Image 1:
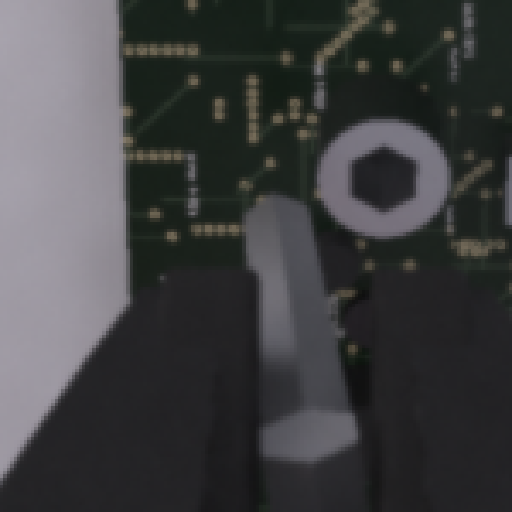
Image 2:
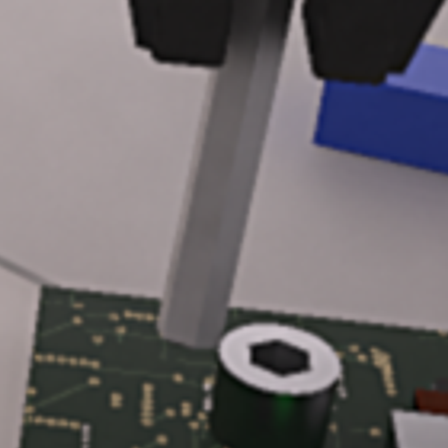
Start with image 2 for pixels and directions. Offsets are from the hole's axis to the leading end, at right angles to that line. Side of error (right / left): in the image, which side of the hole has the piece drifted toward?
Left
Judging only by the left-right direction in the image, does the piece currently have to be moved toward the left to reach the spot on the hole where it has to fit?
No
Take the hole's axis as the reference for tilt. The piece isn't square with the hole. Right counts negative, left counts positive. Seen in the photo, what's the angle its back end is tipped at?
-3°
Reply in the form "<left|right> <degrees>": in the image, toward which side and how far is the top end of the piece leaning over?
right 3
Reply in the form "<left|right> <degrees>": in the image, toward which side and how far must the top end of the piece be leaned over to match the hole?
left 3
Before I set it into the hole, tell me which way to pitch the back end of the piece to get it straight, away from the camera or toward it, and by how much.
Toward the camera by 15°
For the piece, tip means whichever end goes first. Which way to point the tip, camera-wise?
Away from the camera.
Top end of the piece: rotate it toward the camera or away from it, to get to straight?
Toward
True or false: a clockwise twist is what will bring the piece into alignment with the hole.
True
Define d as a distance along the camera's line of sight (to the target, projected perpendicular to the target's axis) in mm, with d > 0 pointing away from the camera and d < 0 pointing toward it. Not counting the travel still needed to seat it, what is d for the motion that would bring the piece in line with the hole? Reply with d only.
4.5
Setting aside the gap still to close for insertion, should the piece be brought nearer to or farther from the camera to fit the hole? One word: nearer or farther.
farther
